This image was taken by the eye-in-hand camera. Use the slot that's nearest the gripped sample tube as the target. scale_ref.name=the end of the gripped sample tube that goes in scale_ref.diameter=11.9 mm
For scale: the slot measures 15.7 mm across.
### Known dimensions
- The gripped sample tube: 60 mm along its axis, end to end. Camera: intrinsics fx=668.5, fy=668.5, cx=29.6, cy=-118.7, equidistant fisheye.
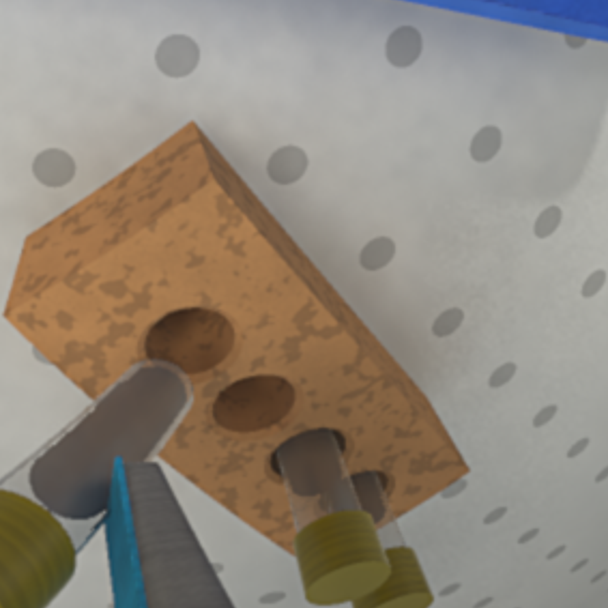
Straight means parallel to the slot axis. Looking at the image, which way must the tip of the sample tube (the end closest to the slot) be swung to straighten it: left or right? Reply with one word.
left

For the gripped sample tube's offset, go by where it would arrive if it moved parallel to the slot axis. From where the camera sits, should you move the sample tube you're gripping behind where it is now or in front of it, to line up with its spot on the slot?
Behind

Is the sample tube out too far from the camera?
No

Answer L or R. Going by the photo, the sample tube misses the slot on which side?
L

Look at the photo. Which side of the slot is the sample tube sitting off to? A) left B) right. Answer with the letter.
A

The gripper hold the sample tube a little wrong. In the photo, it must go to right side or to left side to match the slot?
Right side

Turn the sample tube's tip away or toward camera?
toward

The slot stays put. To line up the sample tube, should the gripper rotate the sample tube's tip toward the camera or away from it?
Rotate the tip 21° toward the camera.

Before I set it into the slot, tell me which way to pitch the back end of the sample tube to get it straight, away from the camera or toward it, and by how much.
Away from the camera by 21°
